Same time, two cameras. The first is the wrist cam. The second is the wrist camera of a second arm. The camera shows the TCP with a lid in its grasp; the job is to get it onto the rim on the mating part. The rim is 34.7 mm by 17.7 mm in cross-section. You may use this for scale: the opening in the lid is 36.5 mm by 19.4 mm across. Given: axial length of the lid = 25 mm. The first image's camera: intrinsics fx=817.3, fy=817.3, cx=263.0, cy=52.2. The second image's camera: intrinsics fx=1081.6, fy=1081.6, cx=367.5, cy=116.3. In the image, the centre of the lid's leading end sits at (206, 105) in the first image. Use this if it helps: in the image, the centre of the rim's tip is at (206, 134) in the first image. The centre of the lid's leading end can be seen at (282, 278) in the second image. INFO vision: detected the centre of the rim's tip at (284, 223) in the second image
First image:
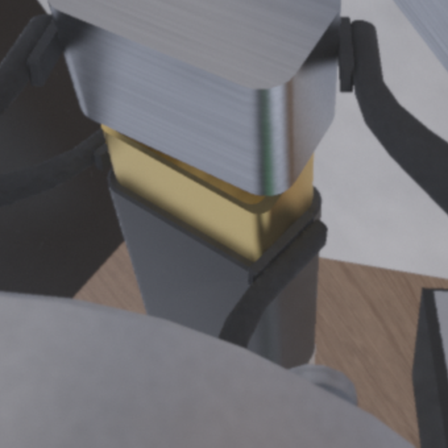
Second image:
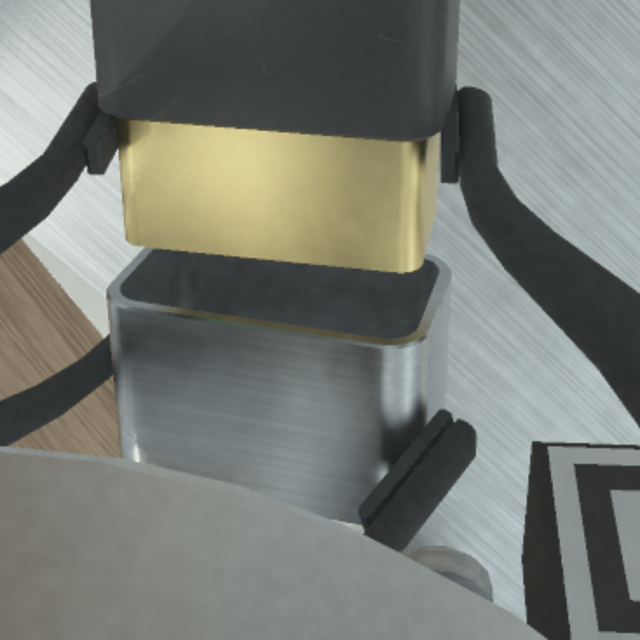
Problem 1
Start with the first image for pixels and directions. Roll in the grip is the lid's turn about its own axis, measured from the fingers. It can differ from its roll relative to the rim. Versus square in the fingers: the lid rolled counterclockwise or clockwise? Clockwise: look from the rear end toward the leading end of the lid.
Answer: Clockwise
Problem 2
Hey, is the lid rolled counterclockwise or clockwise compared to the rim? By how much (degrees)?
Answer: 4° counterclockwise
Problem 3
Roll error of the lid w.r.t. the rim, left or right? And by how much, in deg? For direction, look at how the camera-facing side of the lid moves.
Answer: 4° right
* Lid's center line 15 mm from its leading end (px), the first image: (198, 43)
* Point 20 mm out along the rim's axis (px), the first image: (196, 55)
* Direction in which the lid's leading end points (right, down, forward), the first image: [0.03, 0.67, 0.74]
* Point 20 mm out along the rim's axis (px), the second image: (287, 365)
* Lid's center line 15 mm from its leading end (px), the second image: (284, 381)
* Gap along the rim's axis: 7.7 mm
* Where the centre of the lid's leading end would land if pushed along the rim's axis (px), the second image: (281, 221)
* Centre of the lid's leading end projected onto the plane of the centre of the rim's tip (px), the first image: (209, 134)
